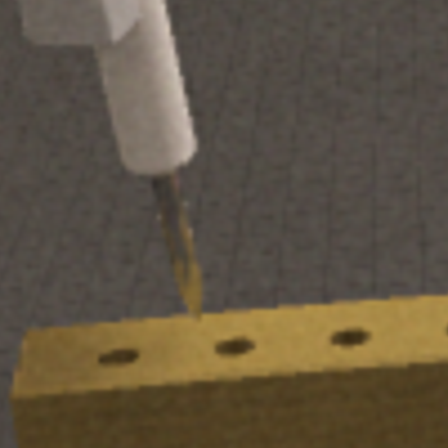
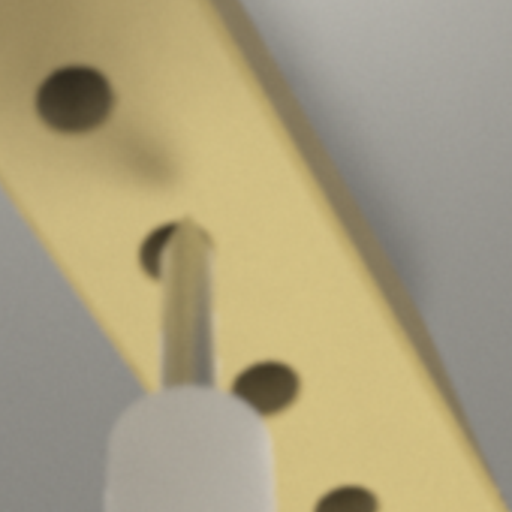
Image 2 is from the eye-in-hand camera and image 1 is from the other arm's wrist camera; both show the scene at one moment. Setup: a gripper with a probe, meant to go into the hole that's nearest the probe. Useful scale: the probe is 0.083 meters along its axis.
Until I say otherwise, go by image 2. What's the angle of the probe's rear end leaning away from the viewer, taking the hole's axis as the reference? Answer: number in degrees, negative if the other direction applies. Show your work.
If it were straight, the probe would be seen about 35° from end-on
It's seen about 32° from end-on
Its rear end leans 35 - 32 = 3° toward the viewer, so its leading end points away from the viewer
So: -3
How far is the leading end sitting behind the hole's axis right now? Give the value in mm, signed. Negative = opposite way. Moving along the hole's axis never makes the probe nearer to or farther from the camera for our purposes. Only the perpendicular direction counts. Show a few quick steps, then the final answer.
Image 2: leading end at [187, 216], hole at [176, 254]
Image 1: leading end at [199, 320], hole at [233, 345]
Let g be the gap along the axis, d the offset away from image 2's camera, and s the offset to the right in image 2
s ≈ 1.8 mm
In image 2 it looks -2.9 mm out along the axis: 0.59 g + 0.81 d - 0.01 s = -2.9
In image 1 it looks 4.7 mm out along the axis: 0.9 g - 0.13 d + 0.41 s = 4.7
Solving: g = 3.5 mm, d = -6.1 mm
So: -6.1
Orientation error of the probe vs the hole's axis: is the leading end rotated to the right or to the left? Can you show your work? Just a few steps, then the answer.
Leading end at [187, 216]
30 mm back along its center line: [189, 440]
If it were straight, that would be at [252, 448]
The difference has a component of 58.7 px to the left
At about 13.89 px/mm, that's 58.7 / 13.89 = 4.2 mm
Its rear end leans asin(4.2 / 30) = 8° that way, so its leading end points to the right
So: right
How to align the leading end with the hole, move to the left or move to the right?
left
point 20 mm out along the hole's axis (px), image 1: [222, 232]
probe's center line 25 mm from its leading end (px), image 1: [167, 188]
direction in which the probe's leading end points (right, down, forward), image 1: [0.11, 0.76, 0.65]
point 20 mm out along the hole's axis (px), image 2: [213, 397]
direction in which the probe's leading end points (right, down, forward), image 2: [0.00, -0.47, 0.88]
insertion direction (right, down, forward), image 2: [-0.15, -0.50, 0.85]
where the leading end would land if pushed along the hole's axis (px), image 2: [181, 194]
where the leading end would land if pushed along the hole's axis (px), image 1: [201, 339]
